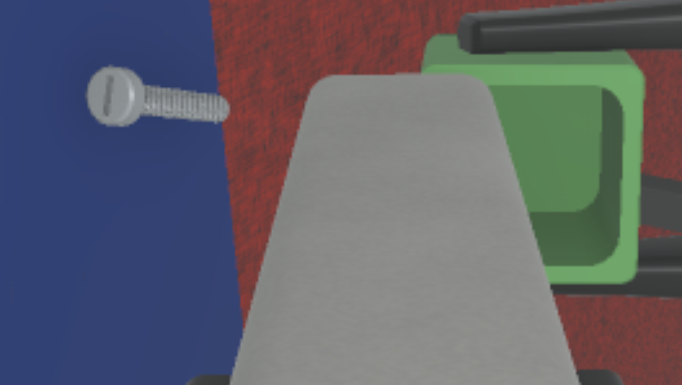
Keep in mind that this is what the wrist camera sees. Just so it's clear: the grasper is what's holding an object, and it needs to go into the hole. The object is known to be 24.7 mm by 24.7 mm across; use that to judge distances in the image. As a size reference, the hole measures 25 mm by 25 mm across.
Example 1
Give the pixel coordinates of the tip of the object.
(401, 167)
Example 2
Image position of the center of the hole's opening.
(530, 177)
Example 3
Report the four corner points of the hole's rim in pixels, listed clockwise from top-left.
(438, 84), (625, 84), (618, 266), (439, 266)
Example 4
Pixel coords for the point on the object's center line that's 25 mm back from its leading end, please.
(402, 216)
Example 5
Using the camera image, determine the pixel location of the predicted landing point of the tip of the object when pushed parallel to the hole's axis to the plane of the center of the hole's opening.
(402, 161)
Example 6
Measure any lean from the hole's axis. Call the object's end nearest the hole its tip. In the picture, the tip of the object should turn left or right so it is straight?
right
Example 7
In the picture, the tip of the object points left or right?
left
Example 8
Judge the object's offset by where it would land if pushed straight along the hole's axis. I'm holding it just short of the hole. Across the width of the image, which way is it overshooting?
To the left.
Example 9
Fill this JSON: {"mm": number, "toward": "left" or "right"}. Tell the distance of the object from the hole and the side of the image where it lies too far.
{"mm": 17.5, "toward": "left"}
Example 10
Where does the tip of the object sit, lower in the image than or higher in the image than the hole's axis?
higher
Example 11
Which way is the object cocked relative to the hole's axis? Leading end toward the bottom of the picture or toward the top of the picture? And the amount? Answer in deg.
2 degrees up
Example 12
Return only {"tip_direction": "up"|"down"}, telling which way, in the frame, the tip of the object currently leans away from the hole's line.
{"tip_direction": "up"}
